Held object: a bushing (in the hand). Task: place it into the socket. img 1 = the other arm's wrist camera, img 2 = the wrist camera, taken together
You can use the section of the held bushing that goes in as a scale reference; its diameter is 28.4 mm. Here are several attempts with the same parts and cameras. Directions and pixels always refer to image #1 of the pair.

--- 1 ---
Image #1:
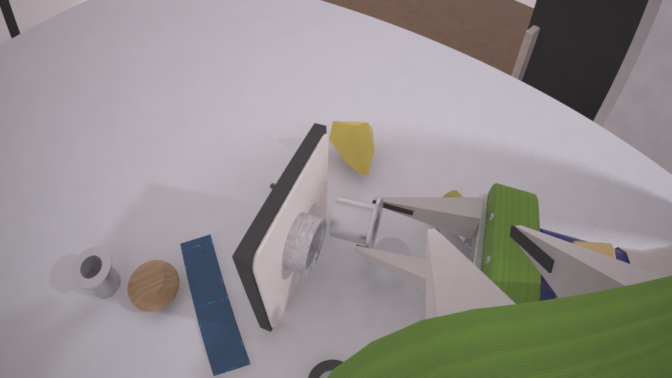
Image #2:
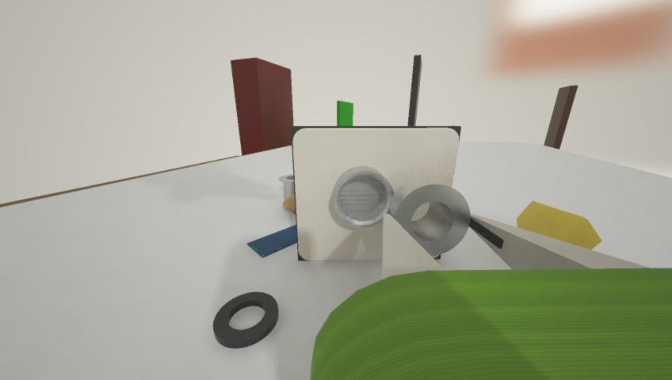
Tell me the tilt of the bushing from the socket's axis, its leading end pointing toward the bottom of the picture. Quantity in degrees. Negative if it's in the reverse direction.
3
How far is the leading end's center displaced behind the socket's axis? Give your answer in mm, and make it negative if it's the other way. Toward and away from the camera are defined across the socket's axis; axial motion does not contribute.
18.0
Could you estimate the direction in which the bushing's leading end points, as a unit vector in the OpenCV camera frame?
[-0.95, -0.21, 0.25]

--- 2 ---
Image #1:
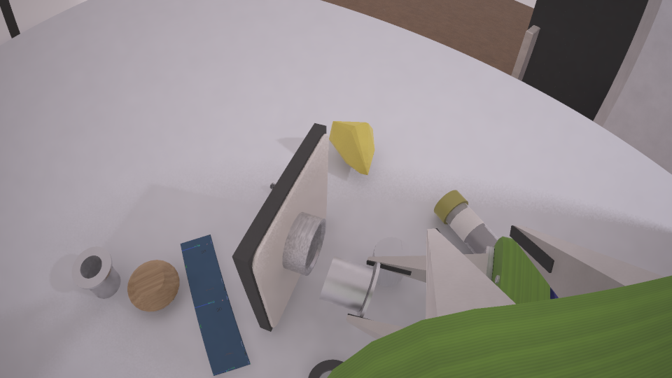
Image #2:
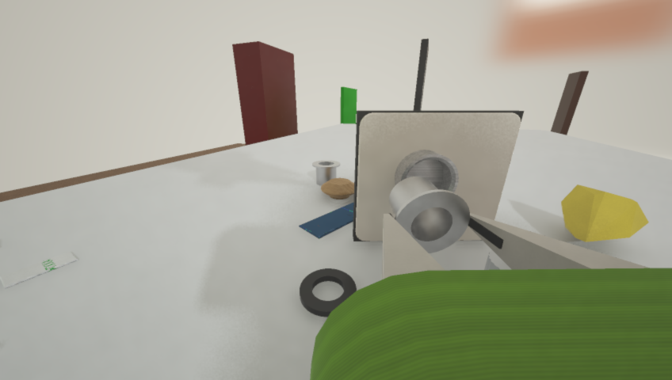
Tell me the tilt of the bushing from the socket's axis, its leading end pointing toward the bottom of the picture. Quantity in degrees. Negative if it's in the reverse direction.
-1
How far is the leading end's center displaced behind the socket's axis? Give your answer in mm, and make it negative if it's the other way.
-3.0
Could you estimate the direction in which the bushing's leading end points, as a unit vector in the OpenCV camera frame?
[-0.94, -0.32, 0.07]

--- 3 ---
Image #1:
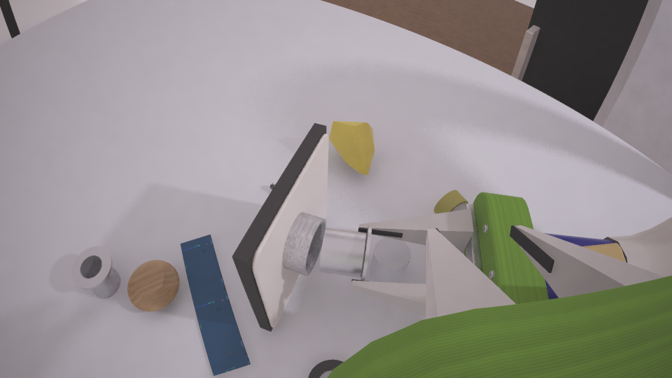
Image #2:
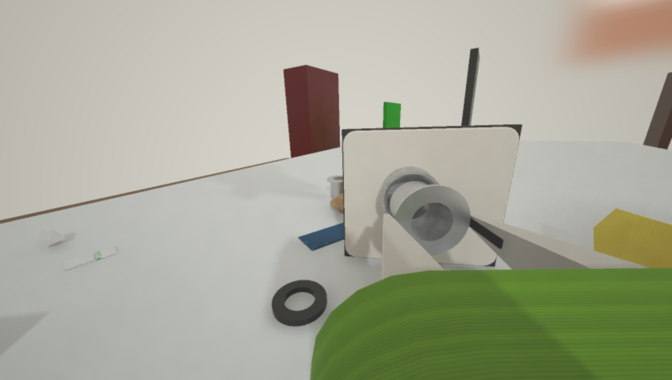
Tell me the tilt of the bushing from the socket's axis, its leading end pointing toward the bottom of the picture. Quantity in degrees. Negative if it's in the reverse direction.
10
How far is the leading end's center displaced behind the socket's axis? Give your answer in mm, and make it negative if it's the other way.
0.1
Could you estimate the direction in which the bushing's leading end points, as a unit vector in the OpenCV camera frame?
[-0.99, -0.13, 0.07]

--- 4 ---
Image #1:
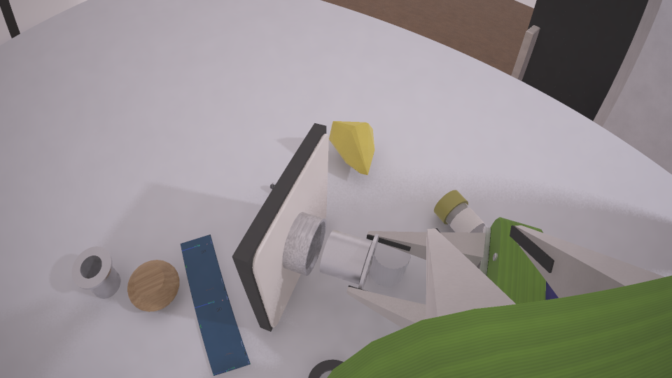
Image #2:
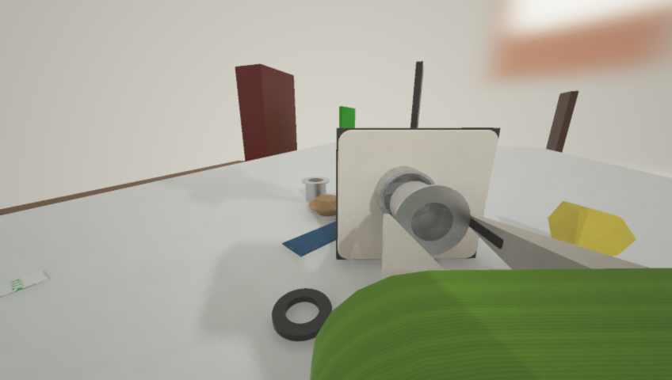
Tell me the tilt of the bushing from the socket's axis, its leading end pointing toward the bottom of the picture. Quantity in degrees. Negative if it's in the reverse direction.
0
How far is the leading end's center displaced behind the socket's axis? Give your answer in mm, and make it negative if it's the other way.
0.0
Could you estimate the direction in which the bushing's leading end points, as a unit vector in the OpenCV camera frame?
[-0.94, -0.27, 0.19]

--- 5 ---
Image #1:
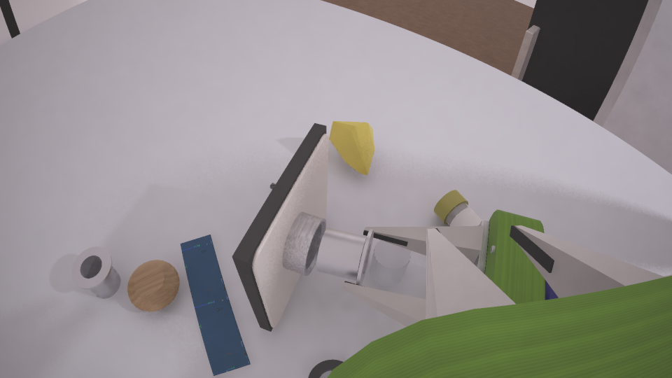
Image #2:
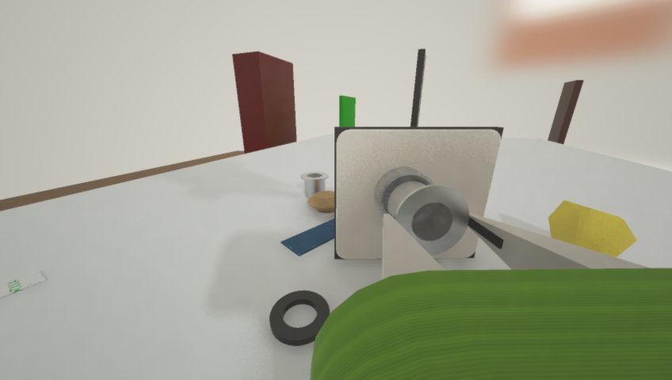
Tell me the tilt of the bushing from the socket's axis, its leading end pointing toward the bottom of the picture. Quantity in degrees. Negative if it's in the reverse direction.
4
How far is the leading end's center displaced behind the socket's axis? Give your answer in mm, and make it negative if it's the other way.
-0.4
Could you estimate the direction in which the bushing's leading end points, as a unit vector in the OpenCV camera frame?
[-0.96, -0.20, 0.19]
